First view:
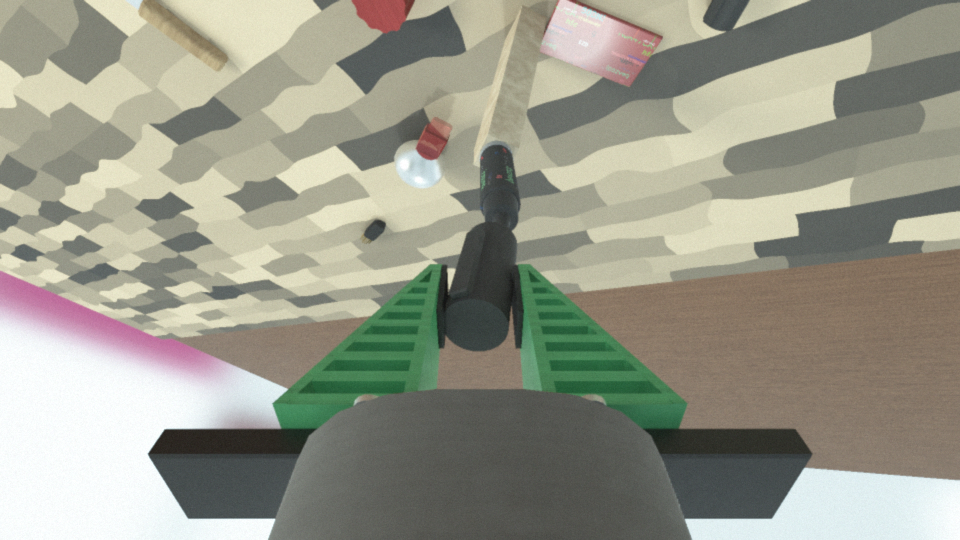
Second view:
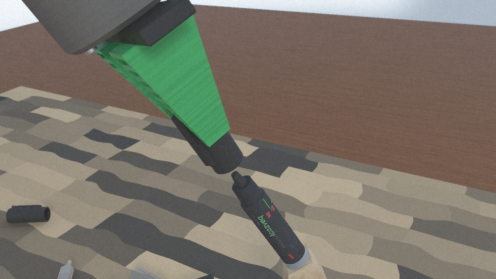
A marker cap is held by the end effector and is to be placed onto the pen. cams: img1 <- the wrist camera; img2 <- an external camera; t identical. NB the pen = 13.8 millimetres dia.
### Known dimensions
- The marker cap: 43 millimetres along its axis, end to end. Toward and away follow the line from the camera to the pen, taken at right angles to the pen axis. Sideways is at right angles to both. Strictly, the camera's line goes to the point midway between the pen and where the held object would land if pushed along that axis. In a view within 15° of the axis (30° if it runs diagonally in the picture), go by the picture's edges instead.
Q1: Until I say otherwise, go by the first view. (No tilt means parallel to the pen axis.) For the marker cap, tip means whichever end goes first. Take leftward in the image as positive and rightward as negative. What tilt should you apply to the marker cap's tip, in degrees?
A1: 7°

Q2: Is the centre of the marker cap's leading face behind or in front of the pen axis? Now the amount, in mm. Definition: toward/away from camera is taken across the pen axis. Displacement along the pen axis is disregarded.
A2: Behind, 0.1 mm

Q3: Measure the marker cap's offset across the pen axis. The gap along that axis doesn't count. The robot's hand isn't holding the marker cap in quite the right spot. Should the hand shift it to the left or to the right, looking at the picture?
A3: It should shift it to the right.

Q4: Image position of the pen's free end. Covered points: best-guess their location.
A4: (502, 229)

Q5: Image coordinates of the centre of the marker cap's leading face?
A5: (491, 244)

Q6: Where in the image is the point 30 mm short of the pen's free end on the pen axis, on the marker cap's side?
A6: (506, 276)

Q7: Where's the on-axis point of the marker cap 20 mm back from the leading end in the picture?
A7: (484, 277)

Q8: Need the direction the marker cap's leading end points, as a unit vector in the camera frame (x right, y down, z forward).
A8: [0.12, -0.54, 0.83]

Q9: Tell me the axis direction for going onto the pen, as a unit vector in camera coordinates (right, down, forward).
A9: [0.00, -0.54, 0.84]

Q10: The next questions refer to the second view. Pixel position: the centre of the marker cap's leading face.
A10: (228, 162)

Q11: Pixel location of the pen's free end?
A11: (234, 173)

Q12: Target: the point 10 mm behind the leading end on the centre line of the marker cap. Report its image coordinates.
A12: (219, 148)

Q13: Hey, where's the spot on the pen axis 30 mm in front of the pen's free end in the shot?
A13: (203, 132)

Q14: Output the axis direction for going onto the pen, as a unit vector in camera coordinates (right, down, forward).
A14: [0.50, 0.73, 0.46]

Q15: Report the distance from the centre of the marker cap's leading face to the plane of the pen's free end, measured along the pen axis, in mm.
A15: 10.0 mm

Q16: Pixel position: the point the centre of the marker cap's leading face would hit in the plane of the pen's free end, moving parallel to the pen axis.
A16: (238, 175)

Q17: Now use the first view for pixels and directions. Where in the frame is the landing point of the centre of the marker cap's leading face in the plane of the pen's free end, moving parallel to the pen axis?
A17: (490, 230)
